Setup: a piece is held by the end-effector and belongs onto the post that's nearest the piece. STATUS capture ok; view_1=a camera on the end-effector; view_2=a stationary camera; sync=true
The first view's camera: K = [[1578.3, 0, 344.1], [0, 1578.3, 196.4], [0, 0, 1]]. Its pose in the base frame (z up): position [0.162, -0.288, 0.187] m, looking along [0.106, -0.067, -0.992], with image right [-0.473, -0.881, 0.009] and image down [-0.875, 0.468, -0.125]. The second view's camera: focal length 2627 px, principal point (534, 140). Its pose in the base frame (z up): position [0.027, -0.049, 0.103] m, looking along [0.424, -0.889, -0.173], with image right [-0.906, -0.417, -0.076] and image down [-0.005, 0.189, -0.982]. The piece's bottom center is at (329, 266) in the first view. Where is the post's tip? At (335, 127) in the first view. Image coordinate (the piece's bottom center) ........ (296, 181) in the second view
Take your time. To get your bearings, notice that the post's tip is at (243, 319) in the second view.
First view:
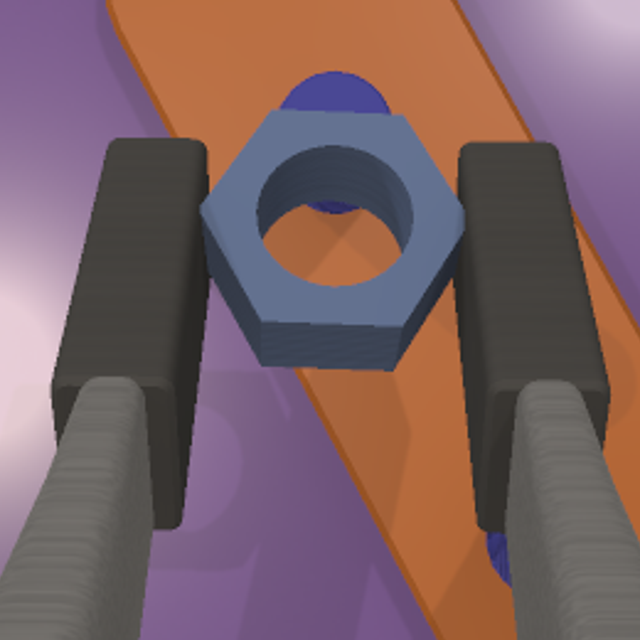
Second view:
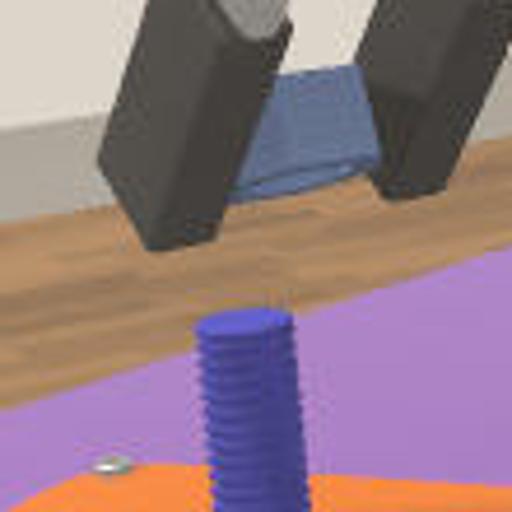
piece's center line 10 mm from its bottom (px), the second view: (275, 94)
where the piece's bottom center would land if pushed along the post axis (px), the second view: (311, 340)

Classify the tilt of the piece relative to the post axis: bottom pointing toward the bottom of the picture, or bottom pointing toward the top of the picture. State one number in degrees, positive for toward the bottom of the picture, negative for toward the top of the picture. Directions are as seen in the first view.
20

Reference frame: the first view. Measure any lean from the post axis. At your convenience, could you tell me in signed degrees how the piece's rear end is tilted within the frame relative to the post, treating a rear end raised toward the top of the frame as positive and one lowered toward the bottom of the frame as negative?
+20°
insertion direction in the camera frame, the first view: [-0.01, 0.12, 0.99]
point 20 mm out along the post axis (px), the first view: (335, 88)

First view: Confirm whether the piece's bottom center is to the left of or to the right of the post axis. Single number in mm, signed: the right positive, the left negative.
0

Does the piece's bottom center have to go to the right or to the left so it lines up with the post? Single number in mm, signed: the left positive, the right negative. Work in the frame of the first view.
0
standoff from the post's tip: 18 mm
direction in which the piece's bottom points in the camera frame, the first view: [-0.05, 0.45, 0.89]
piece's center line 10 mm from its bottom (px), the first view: (335, 215)

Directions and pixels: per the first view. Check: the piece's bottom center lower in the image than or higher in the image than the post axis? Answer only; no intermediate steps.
lower

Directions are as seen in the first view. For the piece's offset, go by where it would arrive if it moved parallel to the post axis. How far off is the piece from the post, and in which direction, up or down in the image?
15 mm down
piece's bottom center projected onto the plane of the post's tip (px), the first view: (330, 281)

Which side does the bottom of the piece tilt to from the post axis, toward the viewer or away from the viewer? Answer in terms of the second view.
toward

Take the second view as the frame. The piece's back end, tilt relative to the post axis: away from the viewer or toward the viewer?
away
